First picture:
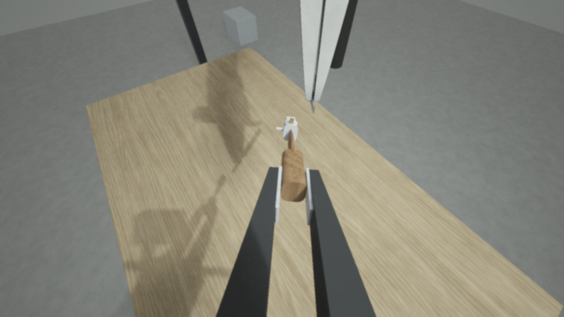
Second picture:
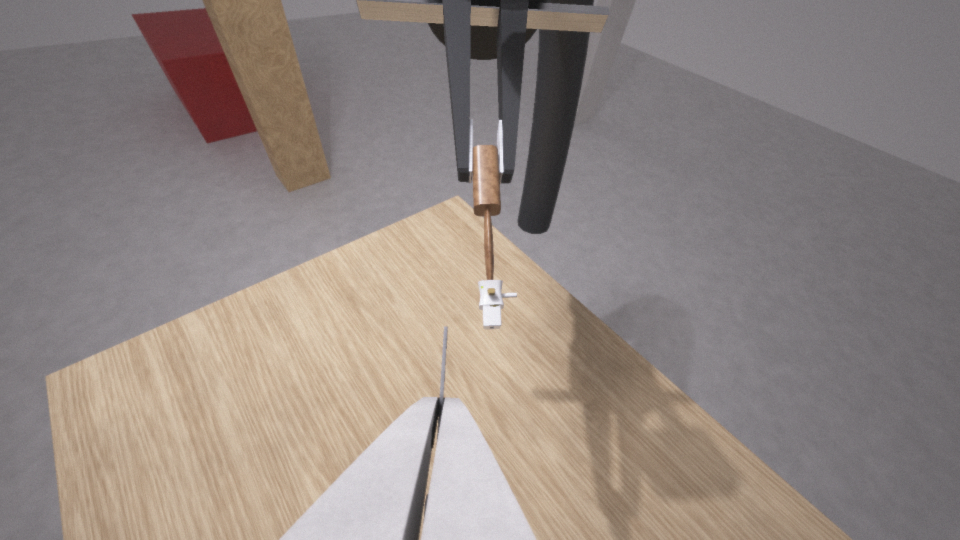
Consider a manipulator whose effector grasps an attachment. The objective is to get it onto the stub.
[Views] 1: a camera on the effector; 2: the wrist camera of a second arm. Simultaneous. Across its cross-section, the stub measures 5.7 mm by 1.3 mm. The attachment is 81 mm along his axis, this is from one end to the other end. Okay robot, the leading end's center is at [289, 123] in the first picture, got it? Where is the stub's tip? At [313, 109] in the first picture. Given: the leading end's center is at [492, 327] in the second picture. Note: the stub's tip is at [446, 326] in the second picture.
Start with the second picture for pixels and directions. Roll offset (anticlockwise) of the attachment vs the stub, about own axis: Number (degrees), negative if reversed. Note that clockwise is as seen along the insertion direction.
-4
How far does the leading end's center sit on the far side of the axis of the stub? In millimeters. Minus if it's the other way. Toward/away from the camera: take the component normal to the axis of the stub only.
12.5
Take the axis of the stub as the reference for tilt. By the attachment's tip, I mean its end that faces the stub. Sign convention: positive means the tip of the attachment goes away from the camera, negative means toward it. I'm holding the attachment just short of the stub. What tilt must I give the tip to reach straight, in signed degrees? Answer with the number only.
5
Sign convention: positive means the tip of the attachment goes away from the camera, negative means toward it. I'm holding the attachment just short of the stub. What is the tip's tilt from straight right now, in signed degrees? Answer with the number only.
-5
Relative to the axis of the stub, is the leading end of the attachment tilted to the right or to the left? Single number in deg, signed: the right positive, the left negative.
4
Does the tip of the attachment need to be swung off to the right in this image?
No.
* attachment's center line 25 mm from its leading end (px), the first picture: [290, 137]
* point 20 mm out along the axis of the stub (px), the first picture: [315, 117]
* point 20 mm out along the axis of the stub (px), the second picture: [449, 272]
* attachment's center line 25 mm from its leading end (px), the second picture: [489, 268]
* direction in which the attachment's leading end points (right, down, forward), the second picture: [0.03, 0.96, -0.28]
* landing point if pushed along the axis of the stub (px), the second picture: [492, 329]
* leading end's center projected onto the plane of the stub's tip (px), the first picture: [289, 123]
